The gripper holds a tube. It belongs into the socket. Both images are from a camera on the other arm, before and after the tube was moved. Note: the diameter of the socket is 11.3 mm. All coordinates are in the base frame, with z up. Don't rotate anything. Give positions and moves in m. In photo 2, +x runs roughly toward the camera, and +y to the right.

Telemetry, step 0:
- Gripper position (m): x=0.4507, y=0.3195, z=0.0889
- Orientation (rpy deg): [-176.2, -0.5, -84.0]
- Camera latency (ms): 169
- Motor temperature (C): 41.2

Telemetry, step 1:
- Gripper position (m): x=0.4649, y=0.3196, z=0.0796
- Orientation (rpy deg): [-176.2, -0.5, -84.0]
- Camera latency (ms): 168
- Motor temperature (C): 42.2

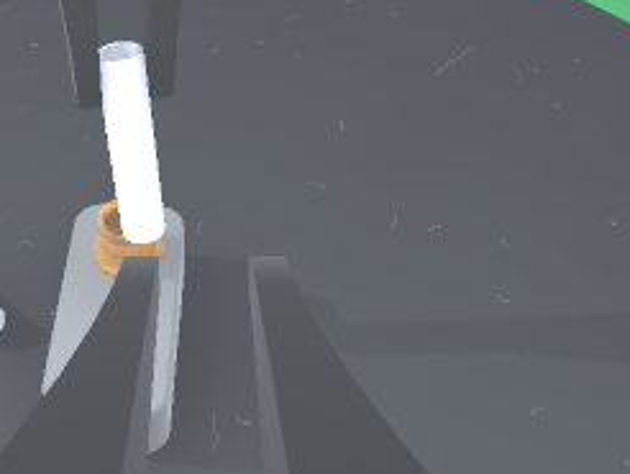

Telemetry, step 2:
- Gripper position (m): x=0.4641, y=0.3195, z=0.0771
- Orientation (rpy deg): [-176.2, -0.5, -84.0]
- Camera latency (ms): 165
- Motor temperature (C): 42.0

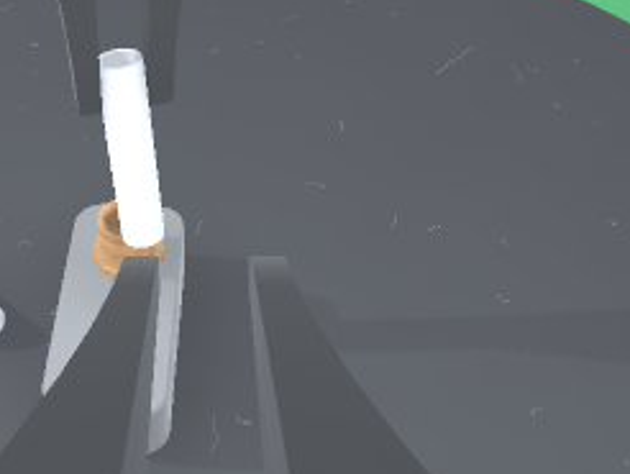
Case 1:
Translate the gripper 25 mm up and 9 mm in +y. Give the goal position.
x=0.4641, y=0.3285, z=0.1021
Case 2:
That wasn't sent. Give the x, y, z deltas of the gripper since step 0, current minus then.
x=0.0134, y=0.0000, z=-0.0118
